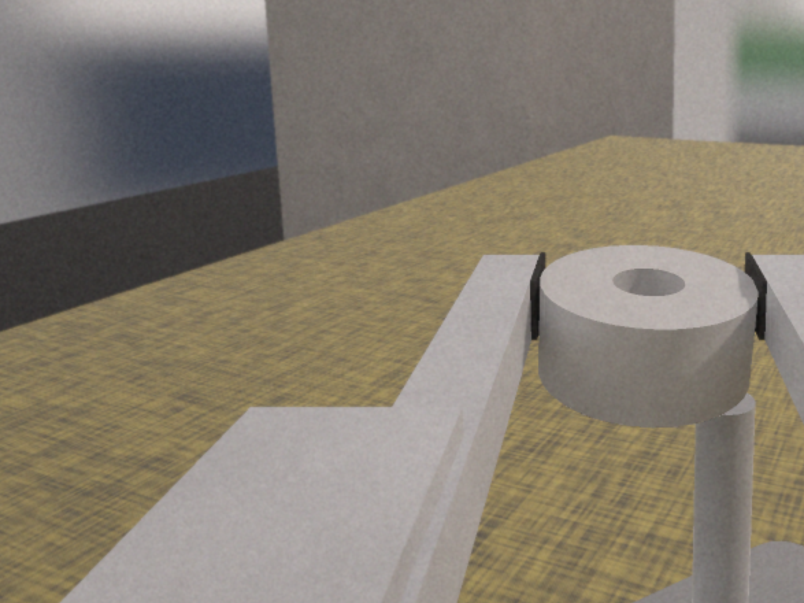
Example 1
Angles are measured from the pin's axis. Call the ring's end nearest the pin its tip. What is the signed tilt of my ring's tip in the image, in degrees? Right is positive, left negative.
-3°
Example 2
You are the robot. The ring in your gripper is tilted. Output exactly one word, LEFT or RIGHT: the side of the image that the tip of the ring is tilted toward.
LEFT
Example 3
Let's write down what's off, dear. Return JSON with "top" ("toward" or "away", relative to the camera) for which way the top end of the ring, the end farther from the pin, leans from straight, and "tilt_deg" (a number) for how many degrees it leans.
{"top": "toward", "tilt_deg": 4}
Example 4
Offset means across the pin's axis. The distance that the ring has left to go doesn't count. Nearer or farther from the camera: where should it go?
farther
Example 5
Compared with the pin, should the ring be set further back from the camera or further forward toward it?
Further back
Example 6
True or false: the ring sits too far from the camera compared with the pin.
False
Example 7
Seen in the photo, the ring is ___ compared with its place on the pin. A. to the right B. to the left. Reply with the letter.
B
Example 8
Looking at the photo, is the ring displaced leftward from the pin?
Yes
